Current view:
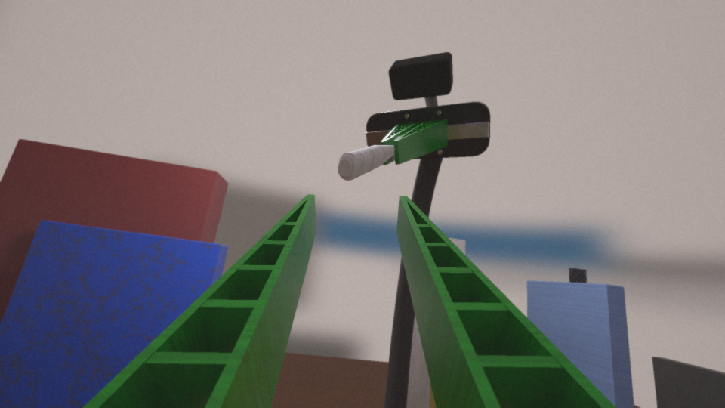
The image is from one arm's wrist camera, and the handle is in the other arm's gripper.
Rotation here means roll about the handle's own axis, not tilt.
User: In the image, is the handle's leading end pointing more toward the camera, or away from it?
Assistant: Toward
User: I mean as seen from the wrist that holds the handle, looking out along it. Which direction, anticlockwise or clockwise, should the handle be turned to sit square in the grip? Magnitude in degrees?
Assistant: Clockwise, 18.3°
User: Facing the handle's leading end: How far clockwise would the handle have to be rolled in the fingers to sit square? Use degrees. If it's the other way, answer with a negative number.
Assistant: -18.3
